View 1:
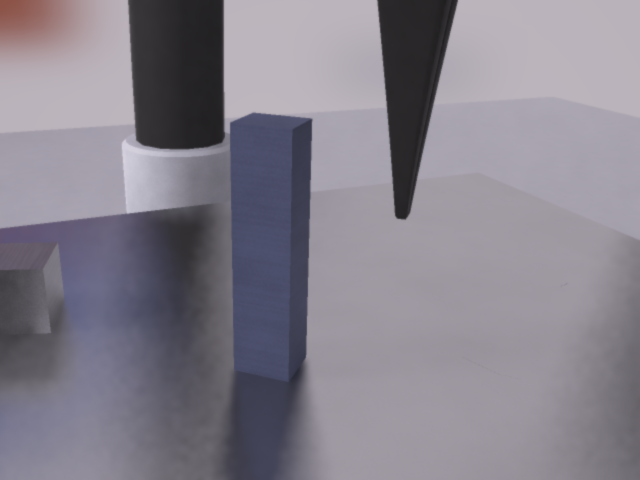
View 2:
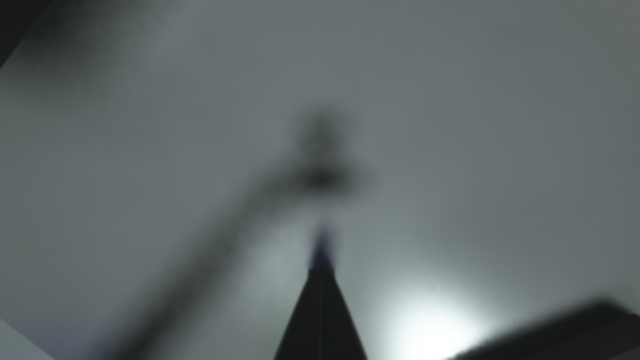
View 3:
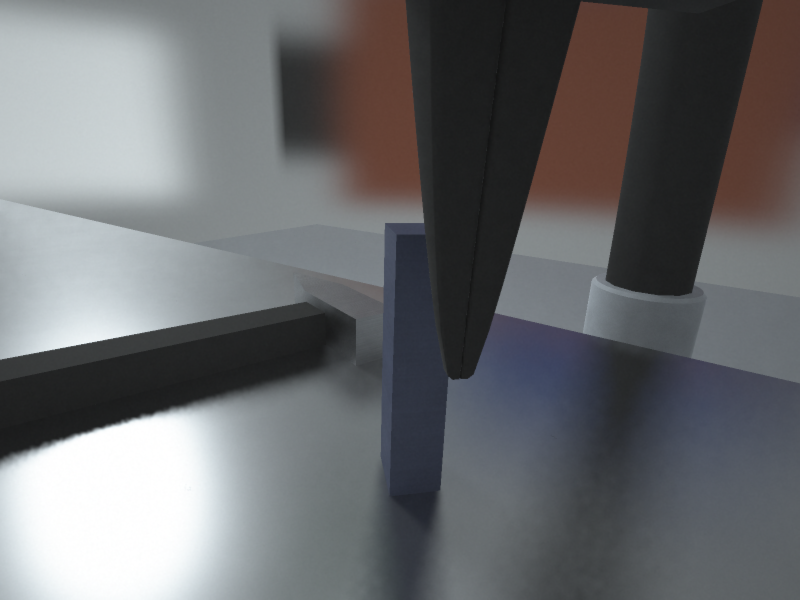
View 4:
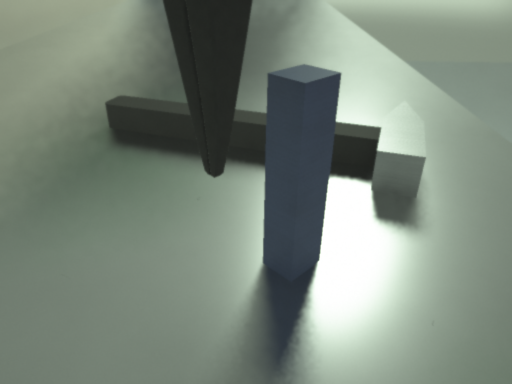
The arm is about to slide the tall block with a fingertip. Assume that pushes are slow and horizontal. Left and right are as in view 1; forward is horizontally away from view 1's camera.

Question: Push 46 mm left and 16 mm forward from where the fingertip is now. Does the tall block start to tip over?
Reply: Yes.
